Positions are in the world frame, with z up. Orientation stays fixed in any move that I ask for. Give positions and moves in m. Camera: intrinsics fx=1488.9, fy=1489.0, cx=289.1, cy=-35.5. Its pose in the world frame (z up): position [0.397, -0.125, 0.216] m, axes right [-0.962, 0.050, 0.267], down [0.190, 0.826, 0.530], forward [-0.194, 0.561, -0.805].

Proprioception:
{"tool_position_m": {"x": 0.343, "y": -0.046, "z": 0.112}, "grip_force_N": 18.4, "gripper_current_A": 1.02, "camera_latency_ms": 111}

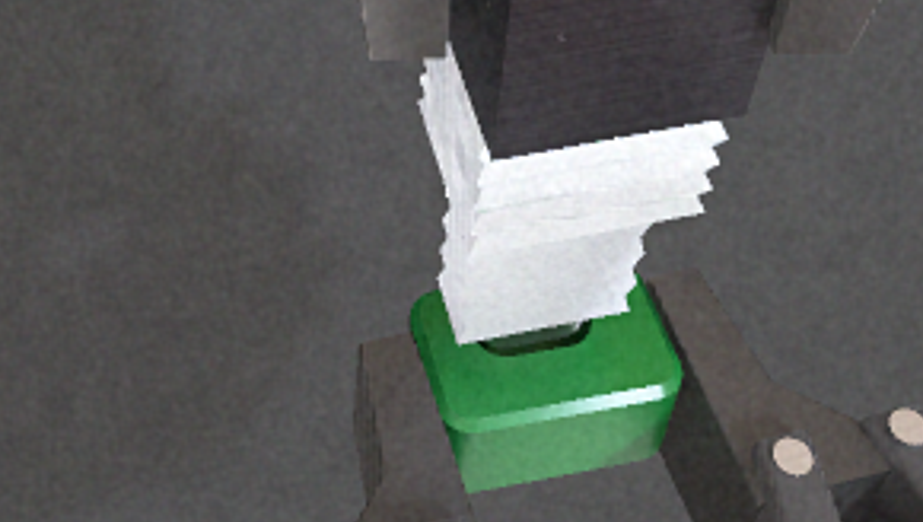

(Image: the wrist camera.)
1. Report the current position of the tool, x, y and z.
{"x": 0.343, "y": -0.046, "z": 0.112}
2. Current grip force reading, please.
18.4 N
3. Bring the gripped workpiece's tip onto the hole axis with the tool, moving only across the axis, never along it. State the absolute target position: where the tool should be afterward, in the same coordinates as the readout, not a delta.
{"x": 0.343, "y": -0.046, "z": 0.112}
